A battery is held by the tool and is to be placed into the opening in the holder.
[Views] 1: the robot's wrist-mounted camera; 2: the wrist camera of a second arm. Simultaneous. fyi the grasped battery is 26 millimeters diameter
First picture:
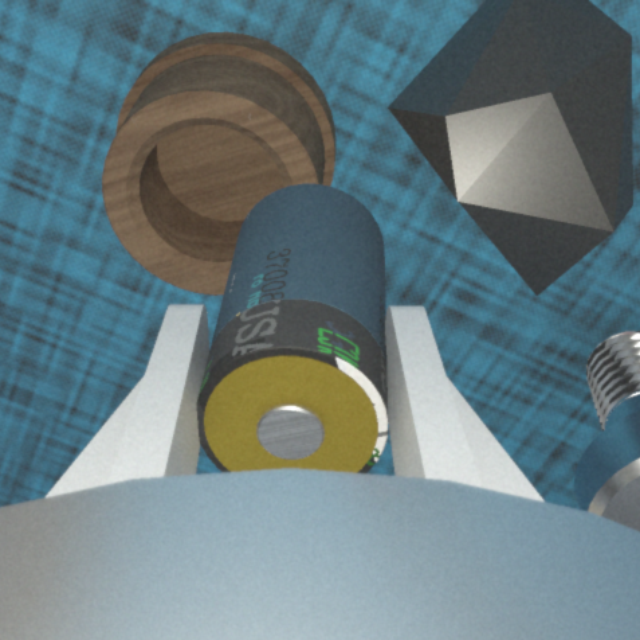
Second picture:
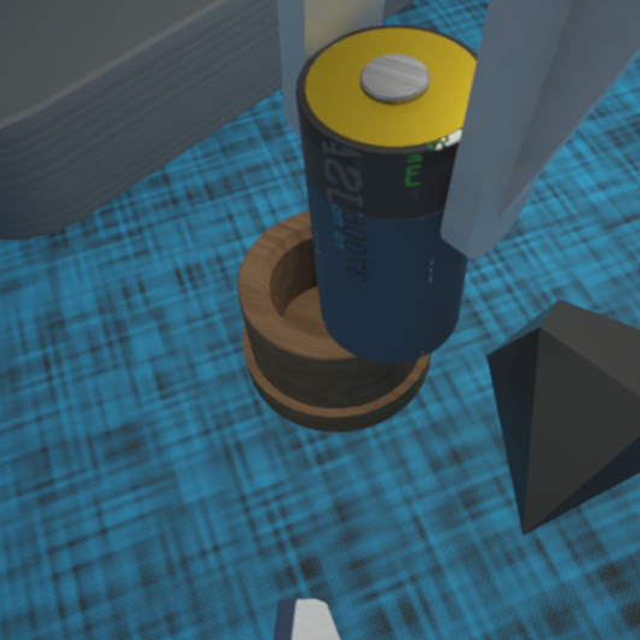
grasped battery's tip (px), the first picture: x=310, y=251
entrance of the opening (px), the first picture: x=210, y=201
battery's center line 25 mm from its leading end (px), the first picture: x=302, y=328
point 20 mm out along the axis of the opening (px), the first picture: x=194, y=252
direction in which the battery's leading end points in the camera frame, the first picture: [0.05, -0.60, 0.80]
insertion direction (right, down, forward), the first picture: [0.05, -0.60, 0.80]
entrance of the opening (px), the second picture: x=332, y=277
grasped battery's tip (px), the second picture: x=390, y=305
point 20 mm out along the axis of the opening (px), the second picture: x=327, y=213
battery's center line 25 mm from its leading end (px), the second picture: x=391, y=213
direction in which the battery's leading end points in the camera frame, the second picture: [0.03, 0.53, 0.85]
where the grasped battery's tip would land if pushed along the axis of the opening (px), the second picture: x=389, y=339
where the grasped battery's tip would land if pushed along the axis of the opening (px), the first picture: x=314, y=222

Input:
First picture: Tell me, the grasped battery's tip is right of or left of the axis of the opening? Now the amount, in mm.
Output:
19.5 mm right

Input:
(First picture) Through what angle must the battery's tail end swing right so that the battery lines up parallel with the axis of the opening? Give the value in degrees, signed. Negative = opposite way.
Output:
0
